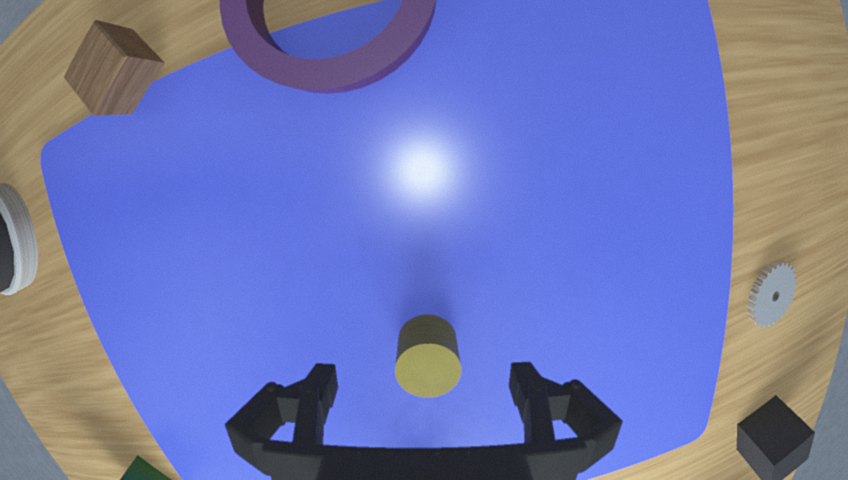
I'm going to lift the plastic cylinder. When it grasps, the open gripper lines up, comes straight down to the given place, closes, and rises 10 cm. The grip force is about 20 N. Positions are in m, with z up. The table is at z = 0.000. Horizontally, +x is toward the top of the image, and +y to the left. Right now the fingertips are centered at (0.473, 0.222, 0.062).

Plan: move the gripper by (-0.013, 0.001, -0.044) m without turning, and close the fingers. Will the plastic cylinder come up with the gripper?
Yes.
